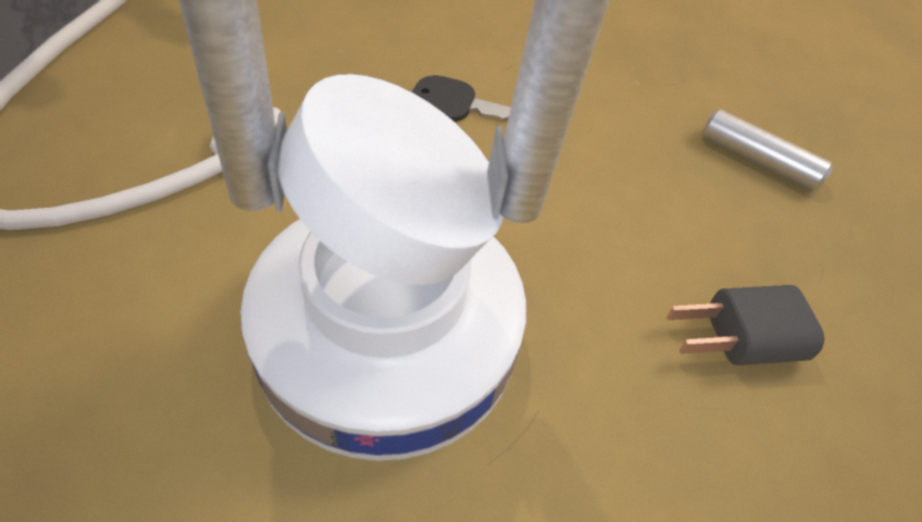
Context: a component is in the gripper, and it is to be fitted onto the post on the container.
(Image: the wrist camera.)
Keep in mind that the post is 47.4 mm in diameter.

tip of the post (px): (386,257)
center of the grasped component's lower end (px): (381,196)
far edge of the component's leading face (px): (377,128)
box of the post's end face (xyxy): [302, 197, 468, 328]
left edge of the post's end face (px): (301,259)
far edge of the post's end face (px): (384,197)
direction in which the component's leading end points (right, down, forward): [-0.54, 0.59, 0.60]
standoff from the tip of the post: 25.7 mm
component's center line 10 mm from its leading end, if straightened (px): (380,165)
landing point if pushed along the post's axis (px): (383,261)
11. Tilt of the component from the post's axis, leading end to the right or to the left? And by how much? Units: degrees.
left, 29.2°
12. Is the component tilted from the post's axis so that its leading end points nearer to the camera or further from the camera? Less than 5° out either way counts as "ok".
ok
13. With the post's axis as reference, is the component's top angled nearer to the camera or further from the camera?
further
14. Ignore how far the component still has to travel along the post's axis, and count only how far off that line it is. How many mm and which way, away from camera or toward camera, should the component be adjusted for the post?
1.3 mm away from the camera.
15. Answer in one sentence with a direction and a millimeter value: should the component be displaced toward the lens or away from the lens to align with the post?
It should be displaced 1.3 mm away from the lens.
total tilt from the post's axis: 29.3°
